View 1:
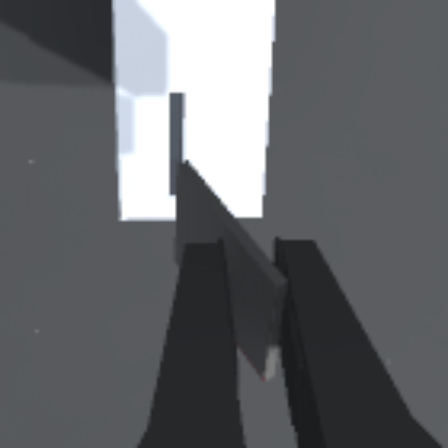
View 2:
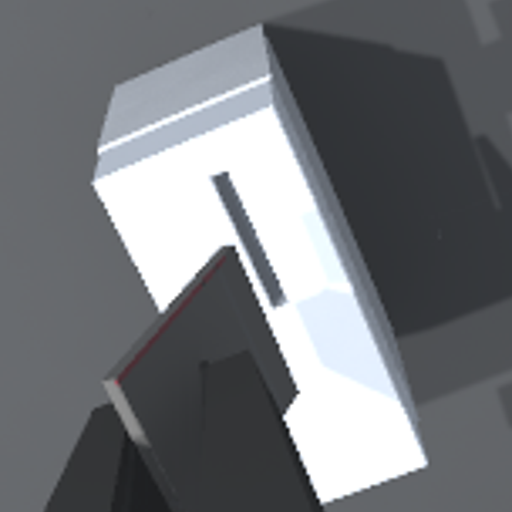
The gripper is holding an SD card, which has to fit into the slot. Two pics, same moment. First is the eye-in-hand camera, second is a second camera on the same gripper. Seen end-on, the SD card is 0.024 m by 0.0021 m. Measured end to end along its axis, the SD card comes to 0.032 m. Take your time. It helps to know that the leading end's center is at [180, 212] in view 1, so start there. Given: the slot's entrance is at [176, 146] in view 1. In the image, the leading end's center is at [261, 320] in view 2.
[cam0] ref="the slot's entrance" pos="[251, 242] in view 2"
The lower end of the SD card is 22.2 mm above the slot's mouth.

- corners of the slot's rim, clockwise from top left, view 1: [169, 94], [183, 94], [182, 195], [169, 195]
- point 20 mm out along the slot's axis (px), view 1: [180, 211]
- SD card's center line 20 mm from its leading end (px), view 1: [237, 285]
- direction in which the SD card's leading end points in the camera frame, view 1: [-0.50, -0.54, 0.68]
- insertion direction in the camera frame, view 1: [-0.07, -0.55, 0.83]
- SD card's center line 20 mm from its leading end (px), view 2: [197, 405]
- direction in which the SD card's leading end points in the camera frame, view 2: [0.41, -0.51, 0.76]
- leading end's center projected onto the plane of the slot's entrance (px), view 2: [255, 251]
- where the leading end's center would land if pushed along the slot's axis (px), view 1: [175, 139]

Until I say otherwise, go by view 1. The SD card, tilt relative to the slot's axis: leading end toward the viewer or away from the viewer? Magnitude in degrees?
6 deg toward

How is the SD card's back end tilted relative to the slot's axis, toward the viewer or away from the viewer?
away

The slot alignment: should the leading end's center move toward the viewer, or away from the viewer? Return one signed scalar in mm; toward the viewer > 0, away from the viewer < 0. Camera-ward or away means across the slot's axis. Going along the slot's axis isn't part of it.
-2

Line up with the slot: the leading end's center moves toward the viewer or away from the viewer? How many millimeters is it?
2 mm away

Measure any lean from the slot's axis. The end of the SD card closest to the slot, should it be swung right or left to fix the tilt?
It should be swung right.

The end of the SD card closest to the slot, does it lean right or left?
It leans left.

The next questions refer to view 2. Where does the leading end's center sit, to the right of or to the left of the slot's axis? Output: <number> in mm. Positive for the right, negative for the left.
+1
